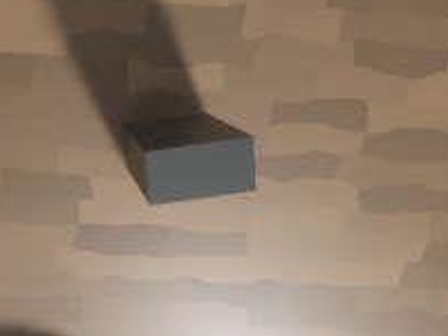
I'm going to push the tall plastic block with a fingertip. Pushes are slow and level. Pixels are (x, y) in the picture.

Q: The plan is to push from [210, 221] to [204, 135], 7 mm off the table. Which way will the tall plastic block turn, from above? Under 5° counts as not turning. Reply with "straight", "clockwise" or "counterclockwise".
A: counterclockwise
